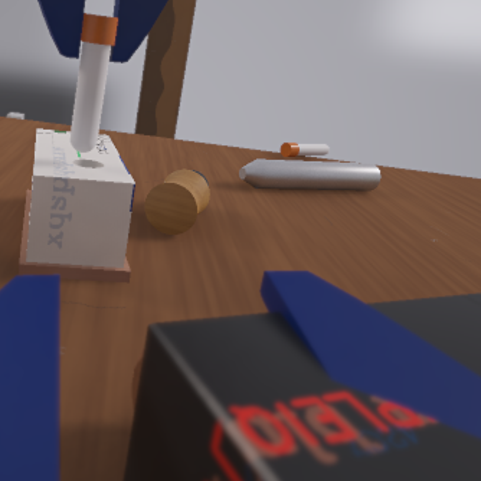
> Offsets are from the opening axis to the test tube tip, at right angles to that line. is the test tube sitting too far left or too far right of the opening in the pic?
too far left
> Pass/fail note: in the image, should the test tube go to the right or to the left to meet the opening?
To the right
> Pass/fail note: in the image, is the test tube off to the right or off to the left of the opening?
Off to the left
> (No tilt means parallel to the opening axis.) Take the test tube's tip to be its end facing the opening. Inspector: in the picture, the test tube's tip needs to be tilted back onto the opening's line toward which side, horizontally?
Right
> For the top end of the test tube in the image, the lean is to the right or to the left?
right
